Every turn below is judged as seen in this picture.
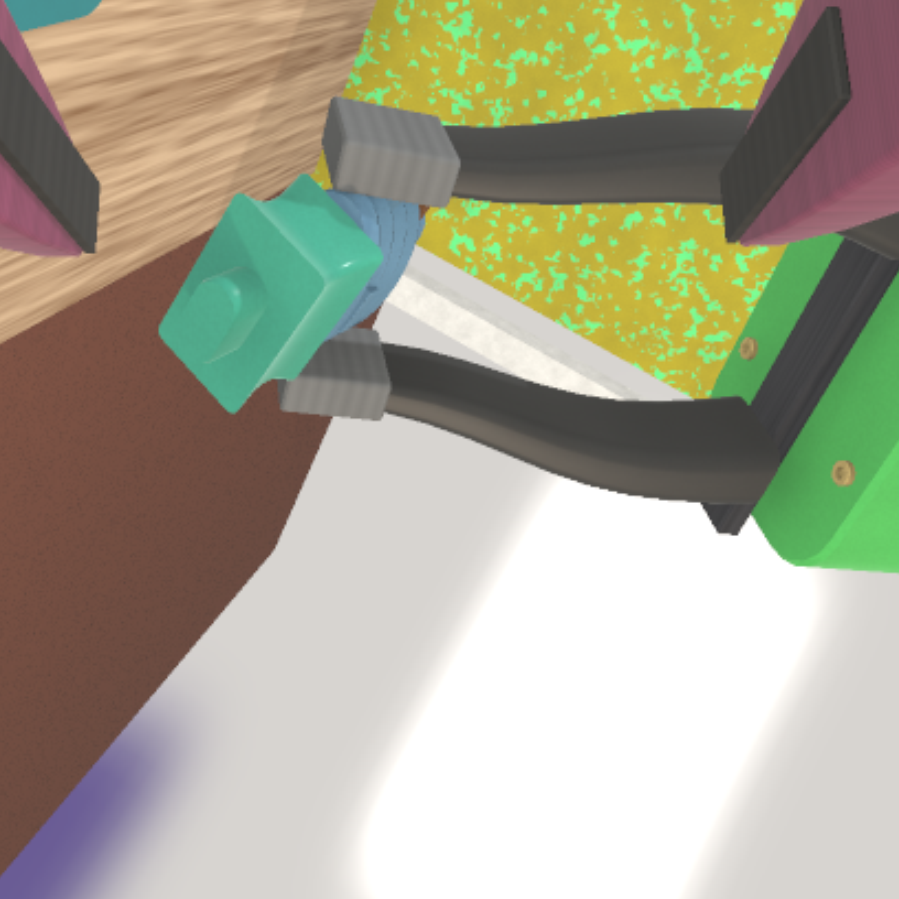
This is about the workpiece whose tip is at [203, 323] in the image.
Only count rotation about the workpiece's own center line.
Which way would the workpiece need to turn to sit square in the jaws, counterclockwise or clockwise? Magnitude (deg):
19° counterclockwise
